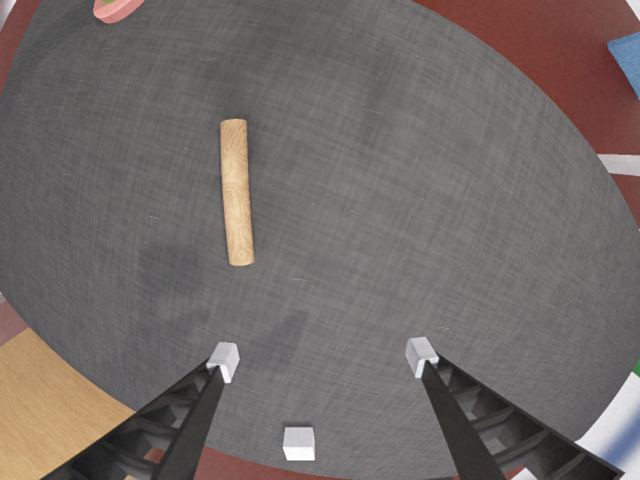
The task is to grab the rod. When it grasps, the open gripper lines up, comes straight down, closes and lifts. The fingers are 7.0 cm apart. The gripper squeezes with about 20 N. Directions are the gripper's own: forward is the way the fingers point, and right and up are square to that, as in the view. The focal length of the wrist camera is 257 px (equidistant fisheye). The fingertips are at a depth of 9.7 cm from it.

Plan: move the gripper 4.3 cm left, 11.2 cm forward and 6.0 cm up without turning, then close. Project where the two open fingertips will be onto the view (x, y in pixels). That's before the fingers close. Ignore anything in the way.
(219, 195) and (307, 190)

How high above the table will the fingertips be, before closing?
1.1 cm

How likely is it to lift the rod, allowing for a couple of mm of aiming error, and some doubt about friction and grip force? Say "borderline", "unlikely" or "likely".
likely
